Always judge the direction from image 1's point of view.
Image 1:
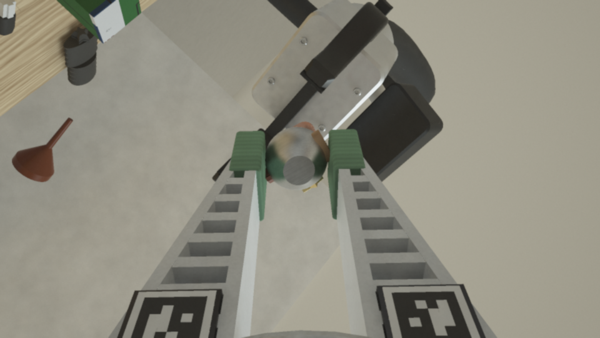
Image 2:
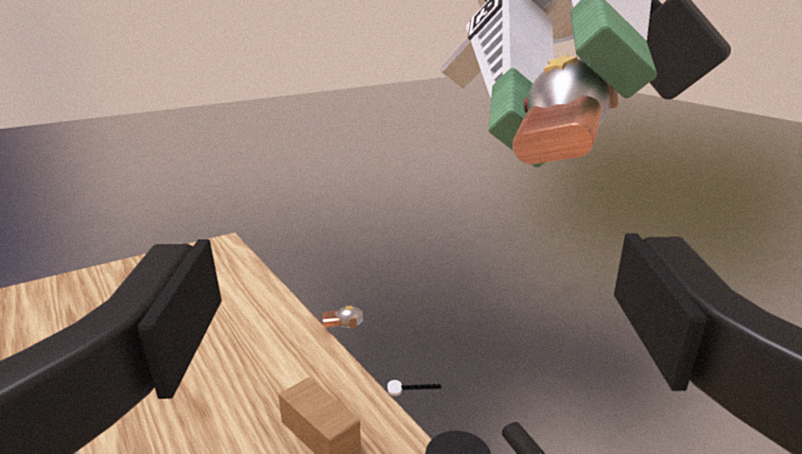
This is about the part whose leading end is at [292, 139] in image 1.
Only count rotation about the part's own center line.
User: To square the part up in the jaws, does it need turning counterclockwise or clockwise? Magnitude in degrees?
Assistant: clockwise, 28.9°
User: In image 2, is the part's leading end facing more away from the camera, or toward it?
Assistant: toward
